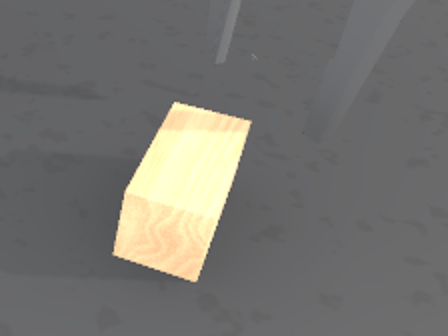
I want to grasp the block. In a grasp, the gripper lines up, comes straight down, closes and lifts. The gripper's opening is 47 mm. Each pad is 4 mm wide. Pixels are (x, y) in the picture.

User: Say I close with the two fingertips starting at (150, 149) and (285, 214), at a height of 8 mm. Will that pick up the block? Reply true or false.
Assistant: true
